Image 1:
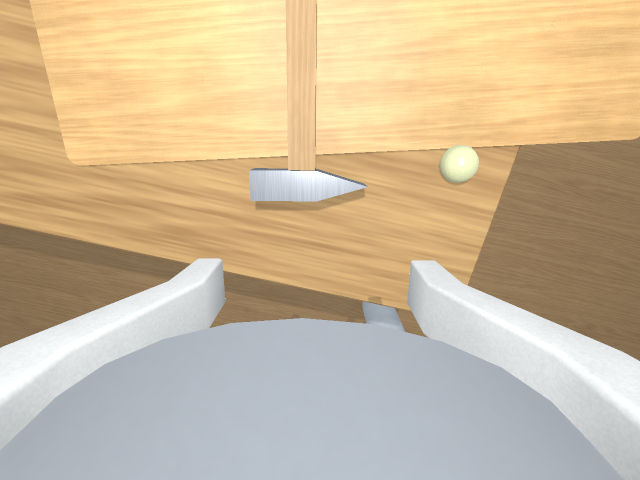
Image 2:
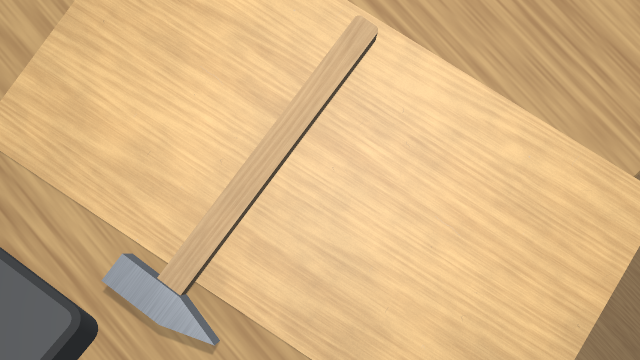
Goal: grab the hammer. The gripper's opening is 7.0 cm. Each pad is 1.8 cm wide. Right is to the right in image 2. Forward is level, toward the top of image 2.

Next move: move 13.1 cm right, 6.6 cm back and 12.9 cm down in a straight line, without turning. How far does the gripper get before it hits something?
All the way
